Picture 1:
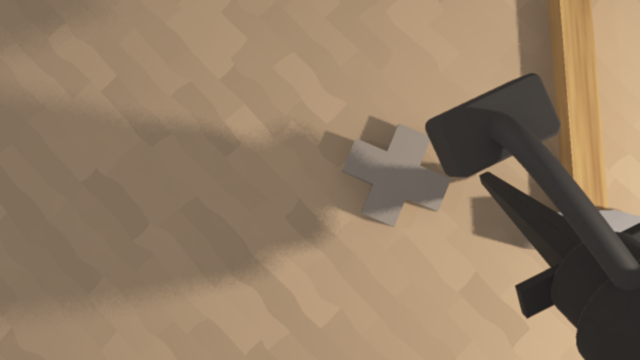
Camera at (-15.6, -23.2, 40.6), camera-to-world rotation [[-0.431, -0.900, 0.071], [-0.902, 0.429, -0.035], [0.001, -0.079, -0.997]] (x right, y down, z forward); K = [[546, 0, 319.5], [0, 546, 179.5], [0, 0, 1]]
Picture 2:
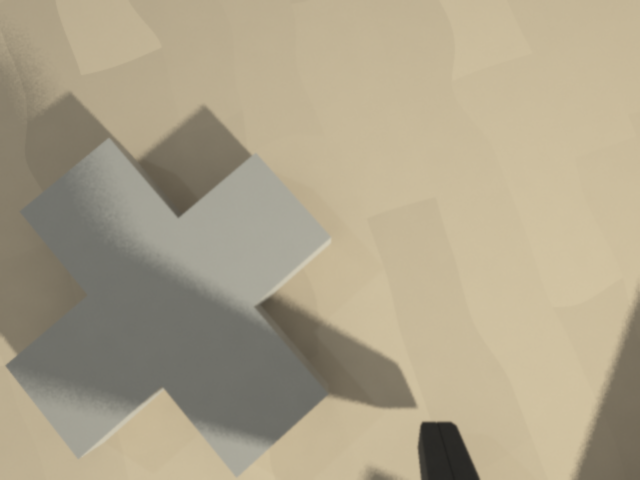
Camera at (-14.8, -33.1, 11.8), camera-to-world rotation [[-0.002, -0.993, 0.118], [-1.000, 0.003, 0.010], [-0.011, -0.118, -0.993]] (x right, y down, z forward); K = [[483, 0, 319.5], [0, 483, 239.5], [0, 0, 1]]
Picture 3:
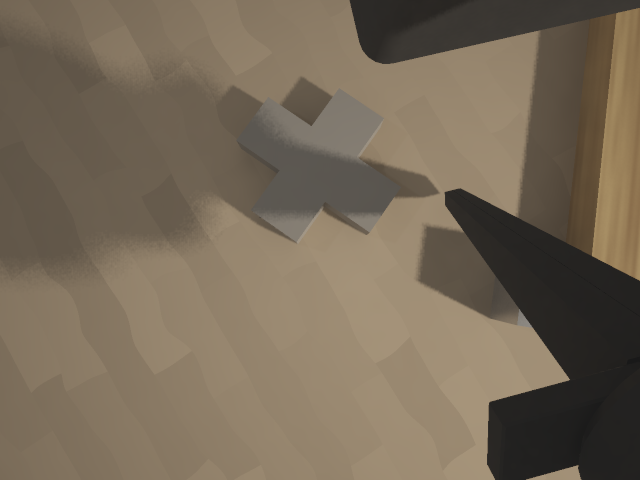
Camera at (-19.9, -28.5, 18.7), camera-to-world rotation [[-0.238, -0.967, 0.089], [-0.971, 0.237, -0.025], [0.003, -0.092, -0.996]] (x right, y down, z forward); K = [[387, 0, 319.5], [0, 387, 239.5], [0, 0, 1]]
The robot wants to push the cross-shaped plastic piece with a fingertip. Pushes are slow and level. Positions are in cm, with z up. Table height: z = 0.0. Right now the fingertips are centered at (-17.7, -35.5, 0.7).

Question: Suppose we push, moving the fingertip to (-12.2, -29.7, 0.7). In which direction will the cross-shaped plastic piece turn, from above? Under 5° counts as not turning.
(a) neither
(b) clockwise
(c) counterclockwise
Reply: c
